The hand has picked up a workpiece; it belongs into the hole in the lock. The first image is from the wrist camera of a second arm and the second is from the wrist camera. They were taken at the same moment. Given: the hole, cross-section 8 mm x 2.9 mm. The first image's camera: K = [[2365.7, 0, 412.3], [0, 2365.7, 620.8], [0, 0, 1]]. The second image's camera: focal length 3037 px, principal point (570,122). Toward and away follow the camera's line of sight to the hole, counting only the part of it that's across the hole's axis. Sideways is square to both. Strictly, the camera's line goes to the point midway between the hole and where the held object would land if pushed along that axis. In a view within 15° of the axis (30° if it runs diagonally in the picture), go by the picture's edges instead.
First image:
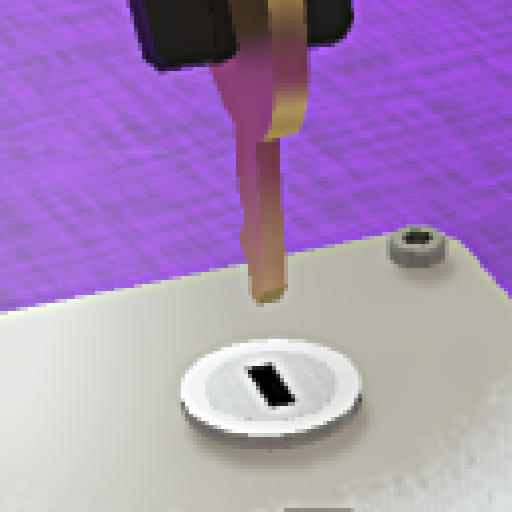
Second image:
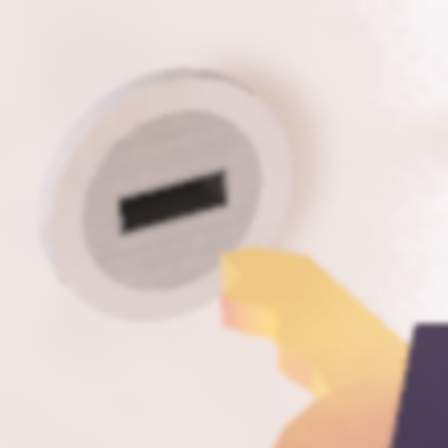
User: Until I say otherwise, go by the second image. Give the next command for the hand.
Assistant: It's lined up and straight, so push it straight in.
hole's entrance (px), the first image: (270,385)
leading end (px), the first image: (264,298)
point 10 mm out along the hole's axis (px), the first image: (265,298)
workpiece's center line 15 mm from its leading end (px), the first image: (256,158)
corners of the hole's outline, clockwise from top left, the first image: (244,369), (271,363), (298,402), (270,408)
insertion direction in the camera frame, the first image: [0.01, 0.79, 0.61]
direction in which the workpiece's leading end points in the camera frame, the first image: [0.01, 0.79, 0.62]
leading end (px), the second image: (236,265)
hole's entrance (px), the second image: (173,201)
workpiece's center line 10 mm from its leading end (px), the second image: (310,333)
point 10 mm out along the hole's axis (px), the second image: (241,264)
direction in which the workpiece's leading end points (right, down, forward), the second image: [-0.54, -0.39, 0.74]
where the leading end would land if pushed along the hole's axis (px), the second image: (169,202)
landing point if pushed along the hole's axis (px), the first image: (270,384)
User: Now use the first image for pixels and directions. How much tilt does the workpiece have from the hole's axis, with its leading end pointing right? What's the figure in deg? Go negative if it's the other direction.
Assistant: 0.1
